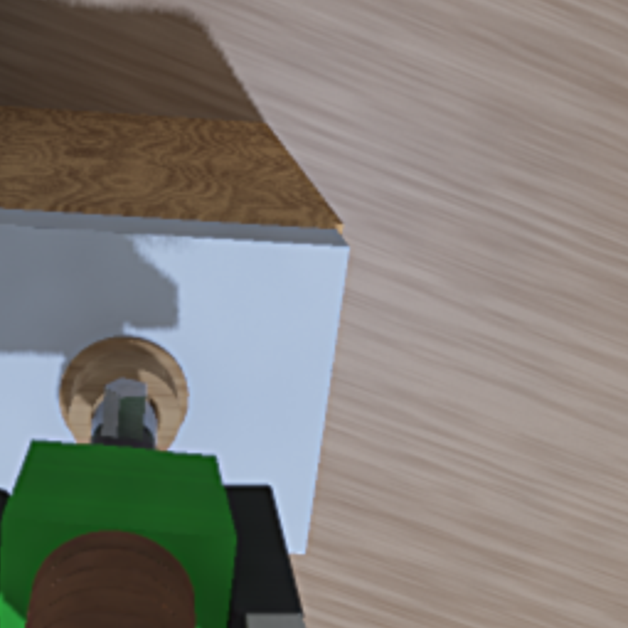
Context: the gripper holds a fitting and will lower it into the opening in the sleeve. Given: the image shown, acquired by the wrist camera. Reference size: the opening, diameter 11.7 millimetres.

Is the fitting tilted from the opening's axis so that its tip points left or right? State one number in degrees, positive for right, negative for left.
3

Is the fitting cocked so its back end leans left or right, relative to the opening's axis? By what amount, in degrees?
Left, 3°

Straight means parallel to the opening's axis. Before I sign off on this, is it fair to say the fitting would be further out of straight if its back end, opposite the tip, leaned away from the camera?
No

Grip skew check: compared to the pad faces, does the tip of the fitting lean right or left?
Right

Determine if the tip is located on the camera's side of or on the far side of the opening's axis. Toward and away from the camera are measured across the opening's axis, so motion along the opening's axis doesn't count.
Camera's side

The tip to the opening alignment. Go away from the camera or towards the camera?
Away
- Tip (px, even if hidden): (124, 419)
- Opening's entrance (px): (124, 418)
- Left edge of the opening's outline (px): (90, 420)
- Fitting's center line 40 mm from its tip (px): (114, 574)
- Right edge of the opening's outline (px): (159, 417)
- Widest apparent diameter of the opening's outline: 68 px
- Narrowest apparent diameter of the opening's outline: 61 px
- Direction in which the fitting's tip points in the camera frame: [0.05, -0.24, 0.97]
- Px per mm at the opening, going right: 5.9
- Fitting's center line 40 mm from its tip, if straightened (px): (132, 585)
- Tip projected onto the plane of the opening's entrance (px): (123, 399)
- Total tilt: 4°
